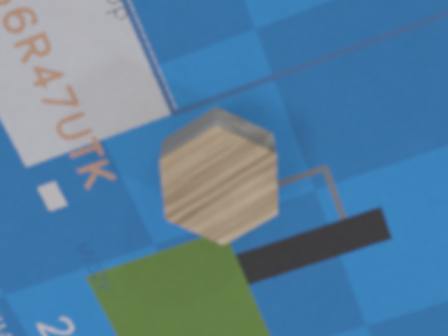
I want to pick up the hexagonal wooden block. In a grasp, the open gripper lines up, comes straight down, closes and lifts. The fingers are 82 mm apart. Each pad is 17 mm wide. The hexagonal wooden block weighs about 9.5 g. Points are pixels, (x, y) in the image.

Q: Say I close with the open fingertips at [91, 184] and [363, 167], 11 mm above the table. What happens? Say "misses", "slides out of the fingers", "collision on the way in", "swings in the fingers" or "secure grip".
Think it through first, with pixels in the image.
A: Way in: clear.
The fingers overlap it by 5 mm from their tips.
Width at the pads: 33 mm
Once gripped, the pads press on it head-on.
Weight: about 9.5 g
Center of mass: [219, 176], 1 mm horizontally from the middle of where it's gripped
The pads can hold that.
Answer: secure grip
